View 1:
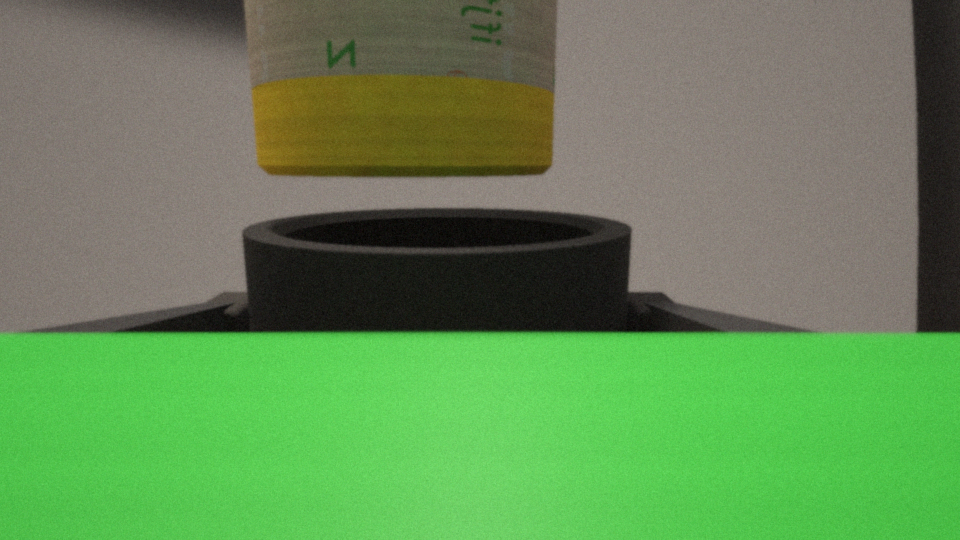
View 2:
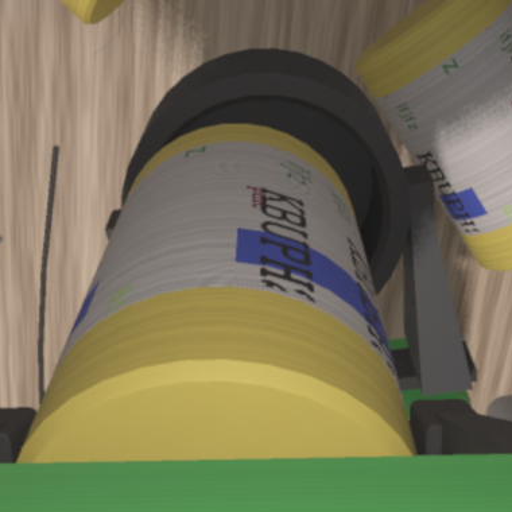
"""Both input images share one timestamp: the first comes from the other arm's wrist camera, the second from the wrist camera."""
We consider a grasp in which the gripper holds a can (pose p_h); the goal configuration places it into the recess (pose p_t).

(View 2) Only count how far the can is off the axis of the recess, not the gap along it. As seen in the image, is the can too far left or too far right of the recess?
Too far left
